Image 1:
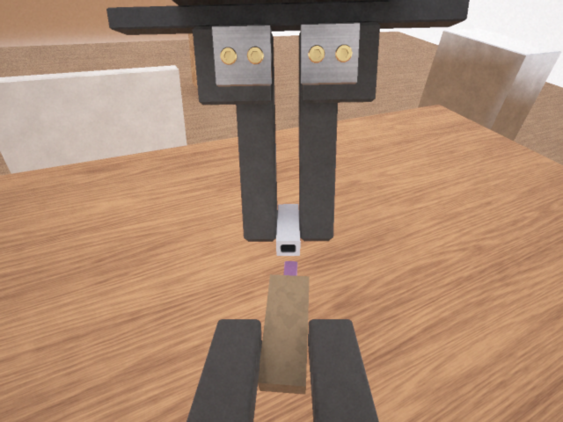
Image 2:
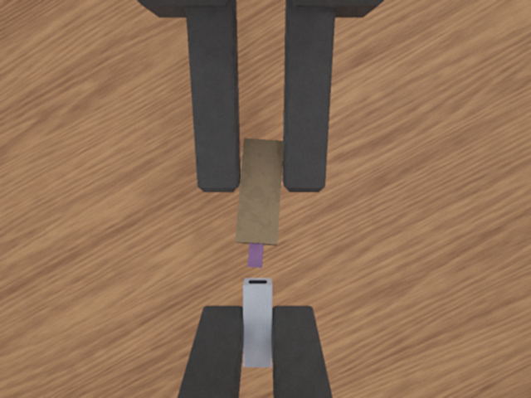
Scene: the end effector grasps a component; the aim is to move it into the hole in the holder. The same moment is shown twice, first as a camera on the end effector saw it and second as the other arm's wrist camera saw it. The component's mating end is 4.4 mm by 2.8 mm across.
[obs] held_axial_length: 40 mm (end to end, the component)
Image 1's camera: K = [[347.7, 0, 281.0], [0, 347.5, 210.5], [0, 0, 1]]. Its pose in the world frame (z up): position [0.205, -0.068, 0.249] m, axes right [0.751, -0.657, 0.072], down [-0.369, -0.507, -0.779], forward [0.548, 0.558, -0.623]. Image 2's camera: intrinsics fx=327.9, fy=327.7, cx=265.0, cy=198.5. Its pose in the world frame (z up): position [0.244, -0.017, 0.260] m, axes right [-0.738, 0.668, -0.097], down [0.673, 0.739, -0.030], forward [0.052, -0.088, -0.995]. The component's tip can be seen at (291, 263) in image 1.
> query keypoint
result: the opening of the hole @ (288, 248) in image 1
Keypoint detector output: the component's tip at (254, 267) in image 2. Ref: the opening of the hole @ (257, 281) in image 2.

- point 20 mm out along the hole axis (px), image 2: (257, 213)
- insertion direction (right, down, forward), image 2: [0.00, 1.00, 0.08]
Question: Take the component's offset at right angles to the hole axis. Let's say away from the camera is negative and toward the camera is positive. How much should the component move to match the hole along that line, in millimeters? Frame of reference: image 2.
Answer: +4 mm
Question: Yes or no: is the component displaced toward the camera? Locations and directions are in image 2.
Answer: No
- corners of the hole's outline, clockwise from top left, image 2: (249, 280), (266, 280), (266, 283), (249, 283)
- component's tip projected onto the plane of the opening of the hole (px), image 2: (254, 277)
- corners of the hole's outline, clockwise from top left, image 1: (281, 244), (295, 244), (295, 252), (281, 252)
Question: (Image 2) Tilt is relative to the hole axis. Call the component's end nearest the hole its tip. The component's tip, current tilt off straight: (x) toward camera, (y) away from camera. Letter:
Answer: x
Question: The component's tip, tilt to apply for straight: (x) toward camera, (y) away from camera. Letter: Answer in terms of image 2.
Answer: y
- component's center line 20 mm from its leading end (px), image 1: (287, 319)
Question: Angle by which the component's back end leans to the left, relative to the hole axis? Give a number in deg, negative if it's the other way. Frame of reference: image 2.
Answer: -4.3
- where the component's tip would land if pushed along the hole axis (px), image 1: (291, 257)
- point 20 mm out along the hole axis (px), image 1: (288, 291)
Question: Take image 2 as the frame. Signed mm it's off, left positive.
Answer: 1 mm
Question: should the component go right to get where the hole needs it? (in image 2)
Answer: yes
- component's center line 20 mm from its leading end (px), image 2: (259, 202)
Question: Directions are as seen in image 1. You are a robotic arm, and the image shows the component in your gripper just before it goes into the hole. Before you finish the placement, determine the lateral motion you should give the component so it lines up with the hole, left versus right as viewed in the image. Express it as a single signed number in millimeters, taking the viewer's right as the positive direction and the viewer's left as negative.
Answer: -1 mm
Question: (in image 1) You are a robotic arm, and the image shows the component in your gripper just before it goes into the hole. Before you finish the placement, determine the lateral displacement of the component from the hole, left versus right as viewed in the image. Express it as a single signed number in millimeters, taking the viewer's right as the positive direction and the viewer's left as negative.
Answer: +1 mm
